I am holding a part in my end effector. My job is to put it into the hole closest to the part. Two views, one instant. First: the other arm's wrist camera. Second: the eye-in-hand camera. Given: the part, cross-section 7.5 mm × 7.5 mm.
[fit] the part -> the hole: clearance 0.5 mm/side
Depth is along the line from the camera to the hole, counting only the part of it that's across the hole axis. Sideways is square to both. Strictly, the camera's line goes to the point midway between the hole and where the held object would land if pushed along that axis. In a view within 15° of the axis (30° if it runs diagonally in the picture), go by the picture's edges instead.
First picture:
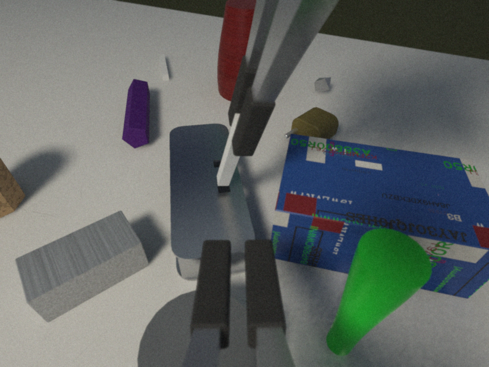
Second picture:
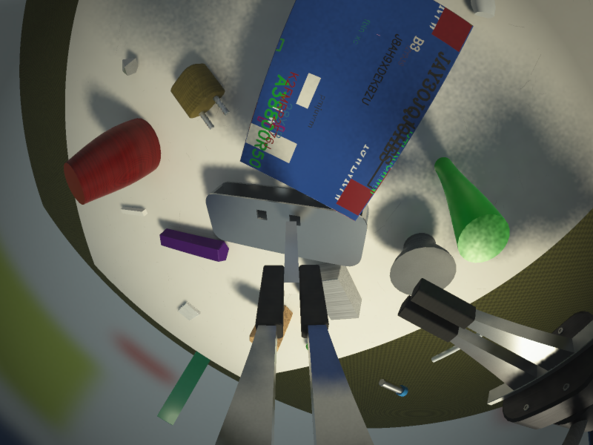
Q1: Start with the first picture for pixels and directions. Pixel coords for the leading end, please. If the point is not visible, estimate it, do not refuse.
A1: [222, 180]
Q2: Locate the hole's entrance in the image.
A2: [223, 188]
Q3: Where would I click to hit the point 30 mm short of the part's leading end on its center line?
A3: [230, 157]
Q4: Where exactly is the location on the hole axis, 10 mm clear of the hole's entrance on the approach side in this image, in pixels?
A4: [223, 177]
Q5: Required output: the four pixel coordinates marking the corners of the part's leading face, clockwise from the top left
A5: [216, 176], [227, 176], [228, 185], [217, 185]
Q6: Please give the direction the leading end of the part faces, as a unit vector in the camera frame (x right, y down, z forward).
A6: [-0.22, 0.46, 0.86]
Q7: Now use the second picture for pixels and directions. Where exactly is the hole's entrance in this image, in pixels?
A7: [294, 220]
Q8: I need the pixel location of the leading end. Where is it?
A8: [291, 225]
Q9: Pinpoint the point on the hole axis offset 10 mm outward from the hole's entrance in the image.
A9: [290, 228]
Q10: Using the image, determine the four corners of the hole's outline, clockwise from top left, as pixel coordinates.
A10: [289, 214], [300, 216], [300, 226], [289, 224]
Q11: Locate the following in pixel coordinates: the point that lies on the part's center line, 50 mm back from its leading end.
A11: [291, 269]
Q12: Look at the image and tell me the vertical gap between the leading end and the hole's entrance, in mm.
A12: 6.5 mm
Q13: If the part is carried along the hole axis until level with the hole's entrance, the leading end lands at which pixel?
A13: [294, 220]
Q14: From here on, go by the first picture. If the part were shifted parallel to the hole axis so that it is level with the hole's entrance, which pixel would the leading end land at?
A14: [223, 187]
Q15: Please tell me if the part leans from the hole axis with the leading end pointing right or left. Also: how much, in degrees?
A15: left, 10°
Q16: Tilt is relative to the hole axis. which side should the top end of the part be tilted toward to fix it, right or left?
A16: left
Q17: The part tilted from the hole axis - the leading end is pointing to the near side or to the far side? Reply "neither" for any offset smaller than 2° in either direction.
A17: far side
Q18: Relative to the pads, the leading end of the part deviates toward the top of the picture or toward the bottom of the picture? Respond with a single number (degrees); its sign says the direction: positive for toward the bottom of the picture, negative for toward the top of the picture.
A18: 0
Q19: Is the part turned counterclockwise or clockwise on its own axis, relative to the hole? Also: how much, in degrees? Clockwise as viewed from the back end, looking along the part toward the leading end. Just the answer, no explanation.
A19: clockwise, 1°
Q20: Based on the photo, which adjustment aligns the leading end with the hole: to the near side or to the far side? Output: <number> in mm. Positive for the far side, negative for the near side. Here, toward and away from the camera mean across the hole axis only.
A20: -0.5
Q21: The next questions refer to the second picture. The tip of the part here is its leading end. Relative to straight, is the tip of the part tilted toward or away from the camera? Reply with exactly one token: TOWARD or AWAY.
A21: AWAY
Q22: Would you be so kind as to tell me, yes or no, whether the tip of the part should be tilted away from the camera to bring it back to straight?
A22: No
